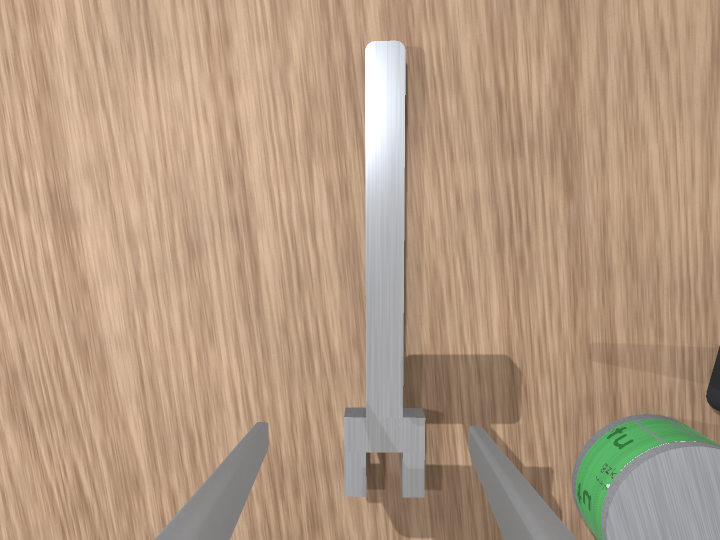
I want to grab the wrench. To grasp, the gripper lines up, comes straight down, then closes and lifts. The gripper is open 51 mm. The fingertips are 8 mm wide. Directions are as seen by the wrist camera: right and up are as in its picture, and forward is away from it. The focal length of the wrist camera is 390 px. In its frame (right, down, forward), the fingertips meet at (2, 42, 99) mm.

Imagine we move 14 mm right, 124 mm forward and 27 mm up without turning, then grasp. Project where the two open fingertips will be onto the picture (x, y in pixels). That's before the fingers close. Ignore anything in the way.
(342, 296) and (431, 297)

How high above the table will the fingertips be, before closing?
4 mm

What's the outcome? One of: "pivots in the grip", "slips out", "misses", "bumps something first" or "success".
success

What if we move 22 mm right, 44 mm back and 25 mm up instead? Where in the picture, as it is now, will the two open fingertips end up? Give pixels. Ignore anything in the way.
(352, 390) and (715, 395)

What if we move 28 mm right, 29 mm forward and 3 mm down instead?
(375, 407) and (530, 410)

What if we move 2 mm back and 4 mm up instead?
(266, 423) and (471, 426)
